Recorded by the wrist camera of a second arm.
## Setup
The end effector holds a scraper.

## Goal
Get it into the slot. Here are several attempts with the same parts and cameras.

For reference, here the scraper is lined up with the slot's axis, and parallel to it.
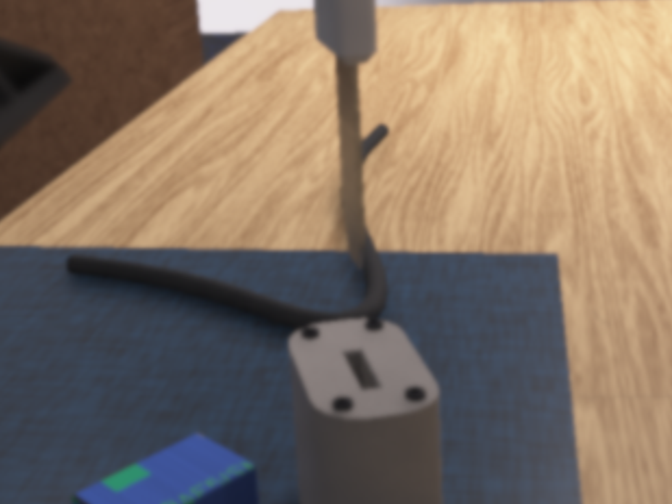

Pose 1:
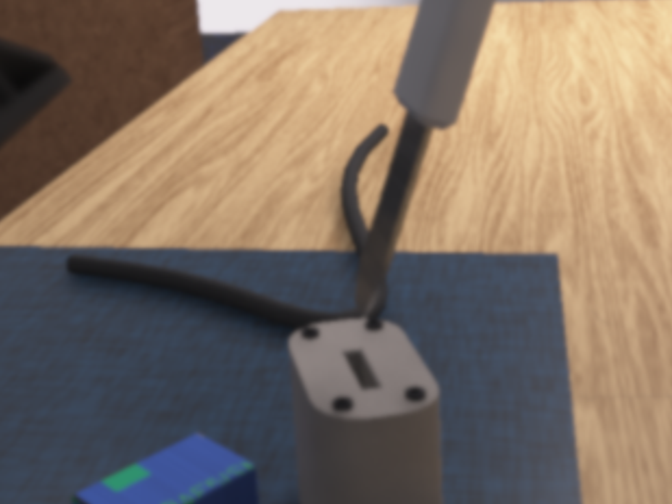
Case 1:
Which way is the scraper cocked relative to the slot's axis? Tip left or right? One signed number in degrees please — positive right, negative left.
-19
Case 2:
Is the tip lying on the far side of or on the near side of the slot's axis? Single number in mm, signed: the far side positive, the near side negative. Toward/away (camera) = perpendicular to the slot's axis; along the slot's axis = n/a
3
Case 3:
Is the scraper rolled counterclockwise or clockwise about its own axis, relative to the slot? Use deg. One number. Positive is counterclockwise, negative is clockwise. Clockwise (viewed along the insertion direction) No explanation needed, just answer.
0
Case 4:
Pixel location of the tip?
[359, 310]
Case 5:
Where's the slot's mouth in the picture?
[361, 368]
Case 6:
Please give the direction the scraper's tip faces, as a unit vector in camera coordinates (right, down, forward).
[-0.26, 0.94, 0.22]
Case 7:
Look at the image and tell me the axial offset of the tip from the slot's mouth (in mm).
12

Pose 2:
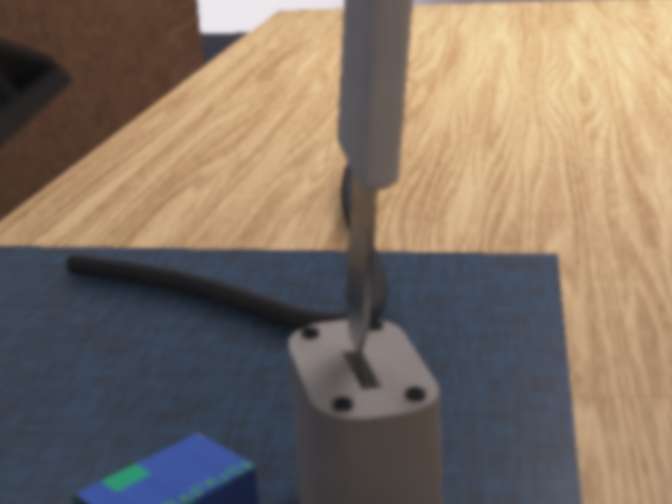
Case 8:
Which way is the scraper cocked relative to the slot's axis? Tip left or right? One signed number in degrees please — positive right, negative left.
-5
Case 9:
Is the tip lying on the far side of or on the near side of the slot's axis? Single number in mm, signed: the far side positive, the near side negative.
7
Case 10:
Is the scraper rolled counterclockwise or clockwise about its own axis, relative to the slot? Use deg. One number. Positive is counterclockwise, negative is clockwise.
0
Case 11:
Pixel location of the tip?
[354, 345]
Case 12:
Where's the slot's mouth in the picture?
[361, 368]
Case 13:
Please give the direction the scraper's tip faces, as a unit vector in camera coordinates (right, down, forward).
[-0.02, 0.90, 0.43]
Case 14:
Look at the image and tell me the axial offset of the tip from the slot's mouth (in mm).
2

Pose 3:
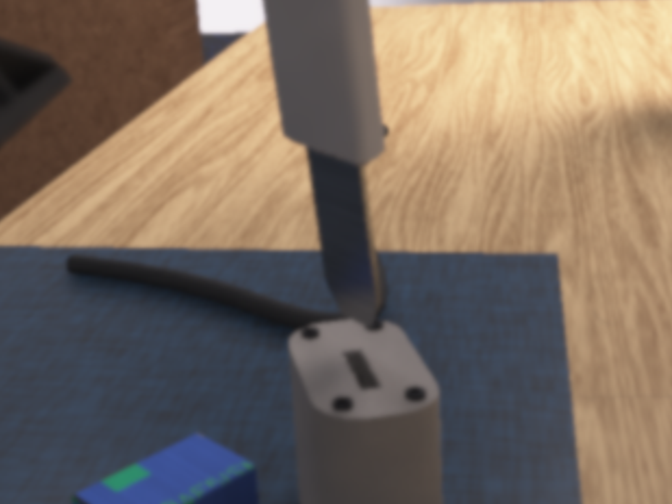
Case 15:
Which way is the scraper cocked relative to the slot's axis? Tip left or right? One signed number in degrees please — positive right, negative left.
4
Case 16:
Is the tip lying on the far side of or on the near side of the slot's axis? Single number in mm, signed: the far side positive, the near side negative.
11
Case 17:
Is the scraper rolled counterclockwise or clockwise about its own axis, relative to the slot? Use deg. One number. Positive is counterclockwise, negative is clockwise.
35
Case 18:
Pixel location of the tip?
[356, 320]
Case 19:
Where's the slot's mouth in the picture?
[361, 368]
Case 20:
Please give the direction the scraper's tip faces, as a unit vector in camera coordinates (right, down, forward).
[0.14, 0.87, 0.47]
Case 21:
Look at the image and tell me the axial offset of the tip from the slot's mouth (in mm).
6
